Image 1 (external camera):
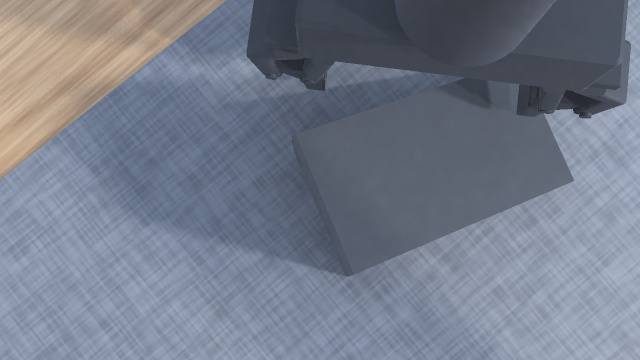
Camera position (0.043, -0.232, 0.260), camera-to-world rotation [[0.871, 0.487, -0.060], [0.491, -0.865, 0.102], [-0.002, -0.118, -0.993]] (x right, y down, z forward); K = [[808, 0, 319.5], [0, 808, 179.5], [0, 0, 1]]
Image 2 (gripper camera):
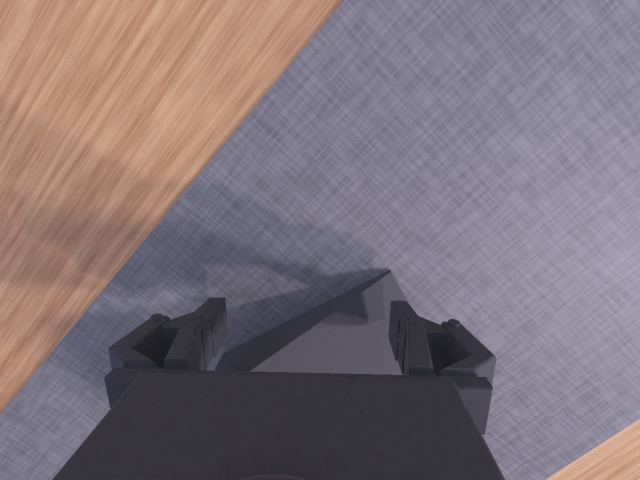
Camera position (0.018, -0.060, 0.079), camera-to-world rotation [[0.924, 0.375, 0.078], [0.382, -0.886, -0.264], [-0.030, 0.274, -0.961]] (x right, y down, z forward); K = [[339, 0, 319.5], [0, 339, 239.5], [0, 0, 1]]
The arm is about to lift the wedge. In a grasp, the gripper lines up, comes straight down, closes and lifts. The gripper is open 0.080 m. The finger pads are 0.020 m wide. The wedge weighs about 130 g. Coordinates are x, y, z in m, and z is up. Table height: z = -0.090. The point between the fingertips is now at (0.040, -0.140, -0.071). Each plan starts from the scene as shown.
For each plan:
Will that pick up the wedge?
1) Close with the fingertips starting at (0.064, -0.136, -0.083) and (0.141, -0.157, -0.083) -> No
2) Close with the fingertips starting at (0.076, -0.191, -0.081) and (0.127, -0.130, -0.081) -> No
